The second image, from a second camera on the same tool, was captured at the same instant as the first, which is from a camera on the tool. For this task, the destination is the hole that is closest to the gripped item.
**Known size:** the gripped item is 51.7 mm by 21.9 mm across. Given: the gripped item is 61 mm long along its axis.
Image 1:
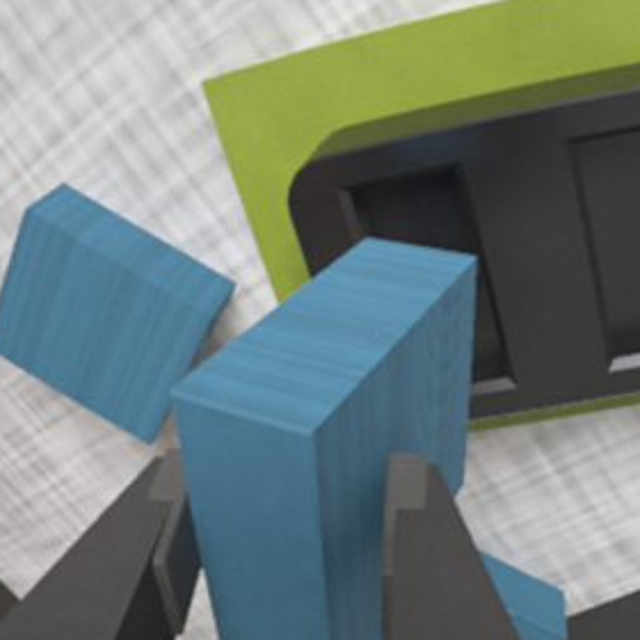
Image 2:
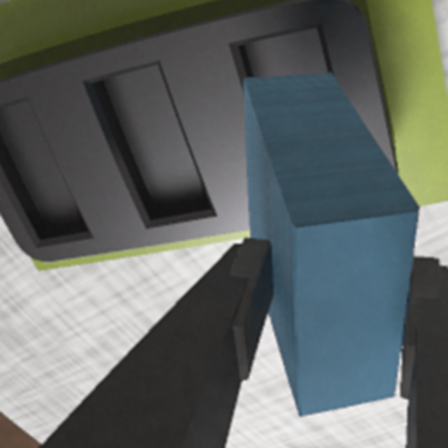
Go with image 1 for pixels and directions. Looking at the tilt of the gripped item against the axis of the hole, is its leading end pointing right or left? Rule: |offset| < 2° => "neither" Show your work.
Leading end at (419, 366)
50 mm back along its center line: (292, 517)
If it were straight, that would be at (383, 539)
The difference has a component of 95.2 px left
At about 6.67 px/mm, that's 95.2 / 6.67 = 14.3 mm
Its rear end leans asin(14.3 / 50) = 17° that way, so its leading end points right
So: right
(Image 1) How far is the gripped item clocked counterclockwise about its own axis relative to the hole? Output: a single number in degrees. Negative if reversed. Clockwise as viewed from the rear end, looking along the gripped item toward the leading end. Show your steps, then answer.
Across its leading end, its midline runs from (371, 356) to (468, 378)
Matched to the hole, that would run from (373, 368) to (467, 365)
So it's rolled about 16° clockwise
So: -16
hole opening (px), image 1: (431, 292)
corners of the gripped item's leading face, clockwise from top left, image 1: (370, 239), (474, 257), (462, 480), (373, 456)
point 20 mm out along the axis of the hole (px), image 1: (422, 333)
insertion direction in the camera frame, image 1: [0.11, -0.46, 0.88]
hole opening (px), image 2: (298, 120)
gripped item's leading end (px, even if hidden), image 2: (286, 165)
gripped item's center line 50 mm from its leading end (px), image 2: (337, 291)
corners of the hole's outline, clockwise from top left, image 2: (236, 47), (316, 30), (355, 186), (284, 199)
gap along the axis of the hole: 30.5 mm
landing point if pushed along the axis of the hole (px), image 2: (296, 115)
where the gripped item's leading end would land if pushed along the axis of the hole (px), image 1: (433, 299)
